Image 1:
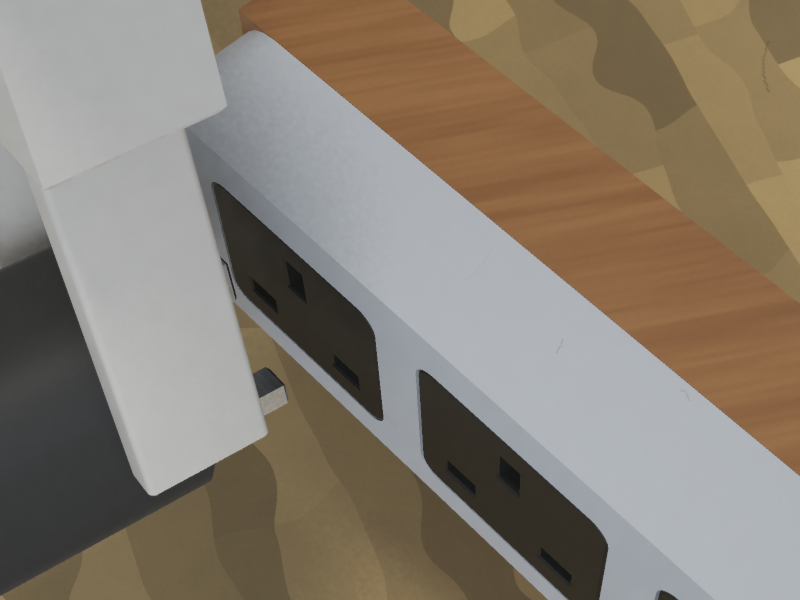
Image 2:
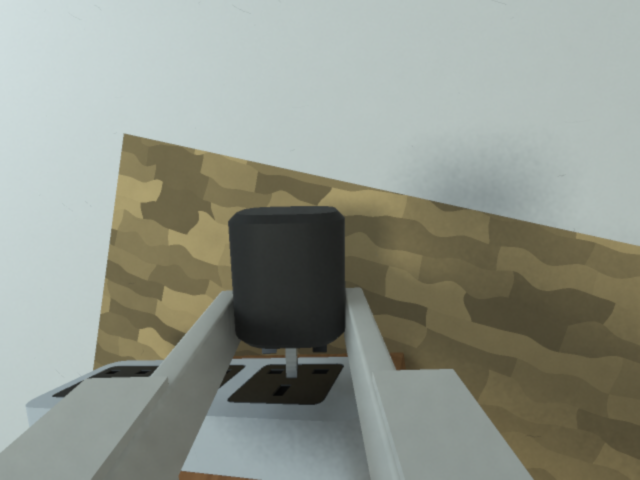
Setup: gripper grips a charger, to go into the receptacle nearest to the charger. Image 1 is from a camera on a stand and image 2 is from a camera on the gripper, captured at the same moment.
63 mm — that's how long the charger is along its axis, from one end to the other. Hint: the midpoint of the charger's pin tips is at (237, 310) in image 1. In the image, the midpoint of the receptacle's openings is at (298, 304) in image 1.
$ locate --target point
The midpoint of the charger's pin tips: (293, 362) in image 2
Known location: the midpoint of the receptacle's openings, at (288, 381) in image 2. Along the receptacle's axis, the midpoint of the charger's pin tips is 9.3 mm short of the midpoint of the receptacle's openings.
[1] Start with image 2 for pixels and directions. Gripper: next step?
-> Swing the charger's rear end 6° left and 9° farther from the camera, pivoting on its tip. Turn it 19° clockwise, as seen from its rear end. Move the charger 3.1 mm left and 4.8 mm farther from the camera. Then push it straight in.
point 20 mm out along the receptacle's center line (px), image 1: (209, 374)
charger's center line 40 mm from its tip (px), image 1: (24, 418)
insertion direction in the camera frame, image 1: [0.73, -0.59, 0.34]
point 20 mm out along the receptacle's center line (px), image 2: (281, 335)
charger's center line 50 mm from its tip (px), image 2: (289, 243)
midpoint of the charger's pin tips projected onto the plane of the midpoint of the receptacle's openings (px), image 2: (296, 384)
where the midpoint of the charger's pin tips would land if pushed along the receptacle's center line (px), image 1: (278, 278)
